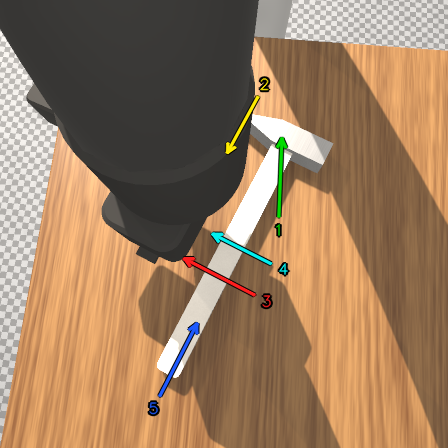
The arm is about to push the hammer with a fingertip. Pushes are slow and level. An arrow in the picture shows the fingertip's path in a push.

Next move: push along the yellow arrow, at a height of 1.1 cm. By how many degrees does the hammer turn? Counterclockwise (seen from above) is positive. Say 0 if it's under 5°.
39
